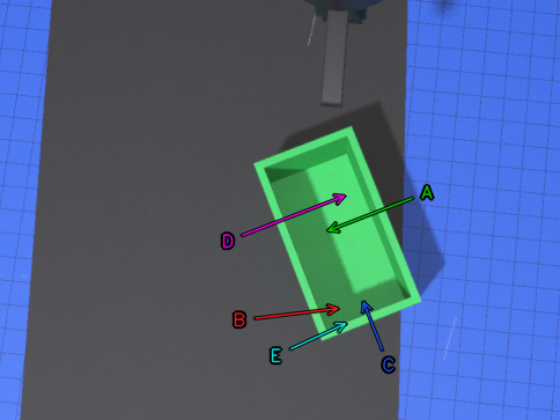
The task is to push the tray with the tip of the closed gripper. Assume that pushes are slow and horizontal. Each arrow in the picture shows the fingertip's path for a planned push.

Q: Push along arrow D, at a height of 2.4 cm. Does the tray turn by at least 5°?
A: Yes
